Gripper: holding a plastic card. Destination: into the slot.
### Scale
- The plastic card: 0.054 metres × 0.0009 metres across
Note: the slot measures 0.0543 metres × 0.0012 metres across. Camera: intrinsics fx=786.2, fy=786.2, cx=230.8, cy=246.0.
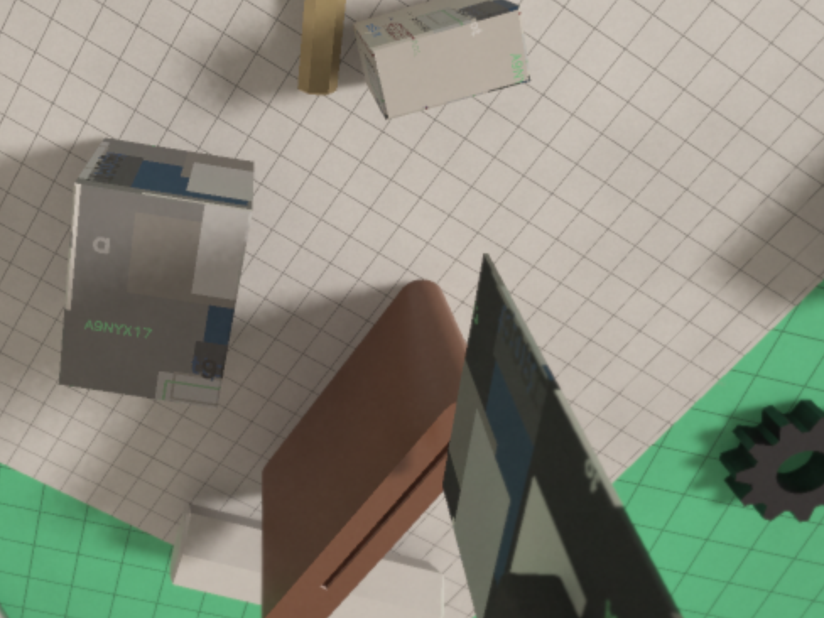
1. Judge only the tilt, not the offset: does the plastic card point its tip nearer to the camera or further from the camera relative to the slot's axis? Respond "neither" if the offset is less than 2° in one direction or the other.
neither

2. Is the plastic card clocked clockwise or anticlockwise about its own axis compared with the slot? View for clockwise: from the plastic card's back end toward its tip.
Anticlockwise

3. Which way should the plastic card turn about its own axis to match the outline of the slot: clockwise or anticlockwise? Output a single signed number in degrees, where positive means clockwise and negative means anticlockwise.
29

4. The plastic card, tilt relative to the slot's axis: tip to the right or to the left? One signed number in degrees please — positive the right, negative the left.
2

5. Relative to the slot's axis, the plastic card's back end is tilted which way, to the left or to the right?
Left

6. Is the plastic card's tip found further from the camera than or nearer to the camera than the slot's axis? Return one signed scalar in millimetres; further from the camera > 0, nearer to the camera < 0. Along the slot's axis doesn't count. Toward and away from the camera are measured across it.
-34.6

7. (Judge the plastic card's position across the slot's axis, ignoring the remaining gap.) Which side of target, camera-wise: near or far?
Near.

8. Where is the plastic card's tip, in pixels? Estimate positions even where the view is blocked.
(463, 377)

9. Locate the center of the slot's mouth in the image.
(391, 511)

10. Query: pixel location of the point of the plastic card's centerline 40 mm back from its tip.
(519, 535)

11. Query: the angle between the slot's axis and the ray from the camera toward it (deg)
43°

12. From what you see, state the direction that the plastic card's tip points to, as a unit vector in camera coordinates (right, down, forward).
[0.06, -0.43, 0.90]

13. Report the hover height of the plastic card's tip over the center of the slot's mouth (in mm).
6.5 mm

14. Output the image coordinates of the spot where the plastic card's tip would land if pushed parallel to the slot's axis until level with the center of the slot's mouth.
(455, 359)
